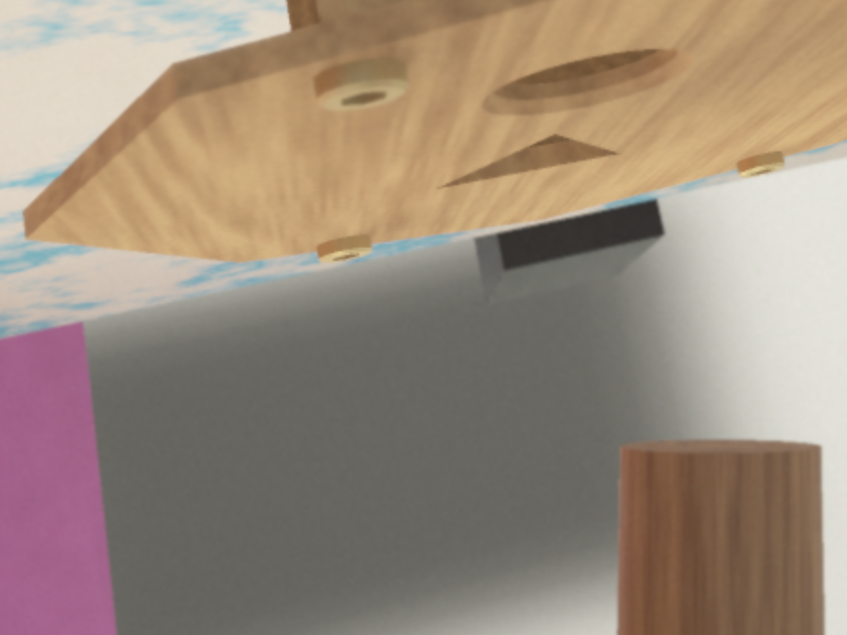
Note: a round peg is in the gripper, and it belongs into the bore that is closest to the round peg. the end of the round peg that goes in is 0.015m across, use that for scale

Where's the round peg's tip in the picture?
x=721, y=445
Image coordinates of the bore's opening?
x=589, y=83
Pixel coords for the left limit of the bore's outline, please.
x=495, y=105
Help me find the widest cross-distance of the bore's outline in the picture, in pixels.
191 px
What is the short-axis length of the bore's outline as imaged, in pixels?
41 px
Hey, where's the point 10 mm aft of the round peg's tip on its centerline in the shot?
x=721, y=591
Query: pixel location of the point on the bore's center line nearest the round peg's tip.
x=671, y=458
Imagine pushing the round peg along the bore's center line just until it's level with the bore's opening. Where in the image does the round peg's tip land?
x=635, y=73
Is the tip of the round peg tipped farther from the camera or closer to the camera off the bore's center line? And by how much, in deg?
closer, 1°
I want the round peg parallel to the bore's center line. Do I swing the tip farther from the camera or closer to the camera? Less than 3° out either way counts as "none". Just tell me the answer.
none
